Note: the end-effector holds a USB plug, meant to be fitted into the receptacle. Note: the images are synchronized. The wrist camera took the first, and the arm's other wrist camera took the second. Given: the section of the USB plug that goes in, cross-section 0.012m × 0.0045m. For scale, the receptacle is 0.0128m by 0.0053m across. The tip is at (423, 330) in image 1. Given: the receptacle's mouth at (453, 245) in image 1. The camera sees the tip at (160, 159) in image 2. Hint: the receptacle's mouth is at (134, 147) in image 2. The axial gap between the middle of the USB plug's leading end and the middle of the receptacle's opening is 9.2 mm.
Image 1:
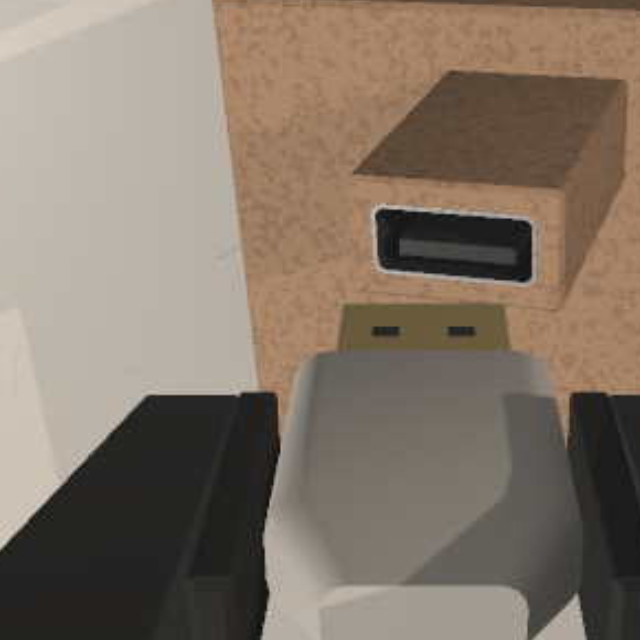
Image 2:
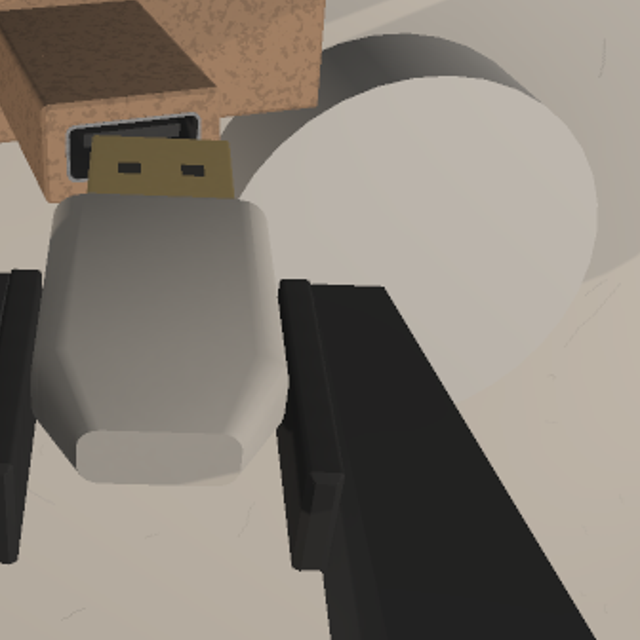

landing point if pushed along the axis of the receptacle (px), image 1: (457, 278)

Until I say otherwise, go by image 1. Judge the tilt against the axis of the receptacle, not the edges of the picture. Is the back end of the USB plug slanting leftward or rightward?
It slants rightward.

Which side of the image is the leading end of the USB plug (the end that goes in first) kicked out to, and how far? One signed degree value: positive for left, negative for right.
16.9°
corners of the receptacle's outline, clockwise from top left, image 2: (68, 129), (197, 114), (196, 164), (70, 180)
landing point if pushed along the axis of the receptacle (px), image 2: (131, 119)

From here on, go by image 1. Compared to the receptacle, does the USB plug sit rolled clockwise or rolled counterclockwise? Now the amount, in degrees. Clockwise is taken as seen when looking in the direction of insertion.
1.5° clockwise
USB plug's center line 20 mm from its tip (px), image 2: (159, 291)

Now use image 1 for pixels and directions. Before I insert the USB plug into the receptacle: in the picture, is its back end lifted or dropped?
Lifted
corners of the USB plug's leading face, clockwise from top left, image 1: (342, 301), (504, 301), (503, 357), (344, 357)
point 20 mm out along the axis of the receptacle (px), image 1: (371, 363)
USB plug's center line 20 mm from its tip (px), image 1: (423, 456)

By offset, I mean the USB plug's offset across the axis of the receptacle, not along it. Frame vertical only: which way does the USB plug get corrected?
Toward the top
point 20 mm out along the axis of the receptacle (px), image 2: (201, 244)
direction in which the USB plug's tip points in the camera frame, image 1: [0.00, -0.47, 0.88]

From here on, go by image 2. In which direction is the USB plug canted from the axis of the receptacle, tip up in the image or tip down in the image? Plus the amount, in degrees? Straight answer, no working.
4.1° up

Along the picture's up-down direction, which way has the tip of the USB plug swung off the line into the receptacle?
Upward

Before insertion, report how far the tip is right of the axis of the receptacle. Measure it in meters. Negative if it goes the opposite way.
-0.0002

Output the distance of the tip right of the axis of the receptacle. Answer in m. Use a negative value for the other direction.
-0.0002
